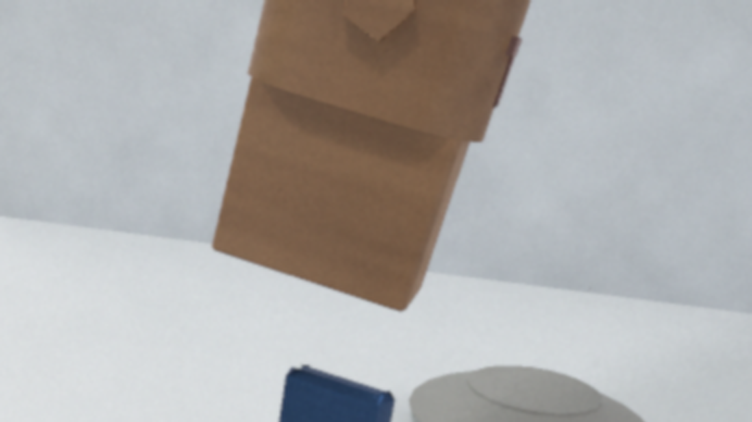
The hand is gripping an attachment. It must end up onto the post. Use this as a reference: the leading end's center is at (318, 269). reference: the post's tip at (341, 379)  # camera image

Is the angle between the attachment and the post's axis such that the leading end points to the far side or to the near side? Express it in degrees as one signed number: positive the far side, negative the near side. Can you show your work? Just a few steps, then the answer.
If it were straight, the attachment would be seen about 80° from end-on
It's seen about 77° from end-on
Its rear end leans 80 - 77 = 3° to the near side, so its leading end points to the far side
Final answer: 3

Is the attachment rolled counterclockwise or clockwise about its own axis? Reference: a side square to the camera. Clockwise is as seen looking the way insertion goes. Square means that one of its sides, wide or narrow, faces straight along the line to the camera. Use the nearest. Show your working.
Across its leading end, its midline runs from (226, 239) to (413, 300)
Square to the camera, that would run from (223, 242) to (414, 297)
So it's rolled about 9° clockwise
Final answer: Clockwise

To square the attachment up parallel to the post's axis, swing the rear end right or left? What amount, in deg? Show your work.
Leading end at (318, 269)
30 mm back along its center line: (384, 38)
If it were straight, that would be at (355, 32)
The difference has a component of 29.8 px right
At about 7.95 px/mm, that's 29.8 / 7.95 = 3.7 mm
Its rear end leans asin(3.7 / 30) = 7° that way, so its leading end points left
Final answer: 7° left

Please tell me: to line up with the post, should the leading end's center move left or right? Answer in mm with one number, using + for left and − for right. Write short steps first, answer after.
Leading end at (318, 269), post at (341, 379)
Gap along the axis ≈ 14.3 mm
Pushed straight on, it lands at (303, 369)
Its miss has a component of 38.8 px left
Scale that way ≈ 6.99 px/mm
Offset = 38.8 / 6.99 = 5.6 mm
Final answer: -5.6

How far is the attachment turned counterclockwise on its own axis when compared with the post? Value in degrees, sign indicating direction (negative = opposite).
21

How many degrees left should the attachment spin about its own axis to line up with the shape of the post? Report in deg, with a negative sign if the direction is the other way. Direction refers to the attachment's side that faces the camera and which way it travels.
21

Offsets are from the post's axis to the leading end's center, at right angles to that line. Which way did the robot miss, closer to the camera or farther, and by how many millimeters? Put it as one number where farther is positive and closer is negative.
+2.0 mm

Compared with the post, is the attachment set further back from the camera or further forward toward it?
Further back
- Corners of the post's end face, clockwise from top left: (287, 367), (304, 362), (395, 391), (379, 397)
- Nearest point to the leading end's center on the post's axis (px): (358, 278)
